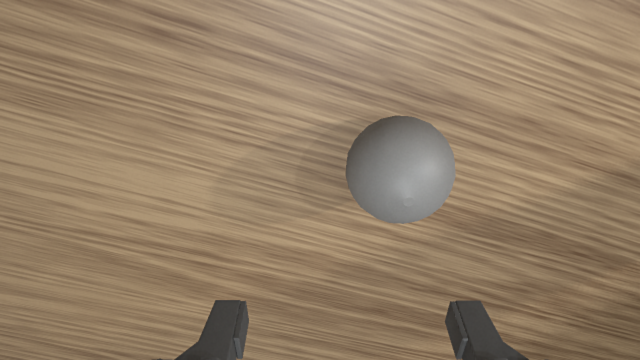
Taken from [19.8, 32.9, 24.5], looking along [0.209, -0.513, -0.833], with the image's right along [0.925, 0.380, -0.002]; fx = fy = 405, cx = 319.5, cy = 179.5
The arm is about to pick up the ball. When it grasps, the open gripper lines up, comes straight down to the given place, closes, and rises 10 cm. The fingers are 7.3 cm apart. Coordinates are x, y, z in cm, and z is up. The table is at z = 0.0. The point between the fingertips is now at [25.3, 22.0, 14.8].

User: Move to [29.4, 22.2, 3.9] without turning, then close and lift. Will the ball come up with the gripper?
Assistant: Yes

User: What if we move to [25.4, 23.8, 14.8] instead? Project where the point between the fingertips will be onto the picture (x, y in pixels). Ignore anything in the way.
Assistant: [369, 280]

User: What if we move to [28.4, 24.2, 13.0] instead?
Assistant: [438, 259]

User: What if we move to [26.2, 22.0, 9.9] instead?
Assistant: [358, 230]

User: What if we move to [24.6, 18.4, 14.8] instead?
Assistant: [295, 358]

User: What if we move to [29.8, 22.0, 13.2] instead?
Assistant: [440, 305]

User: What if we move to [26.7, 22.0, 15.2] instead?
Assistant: [381, 328]
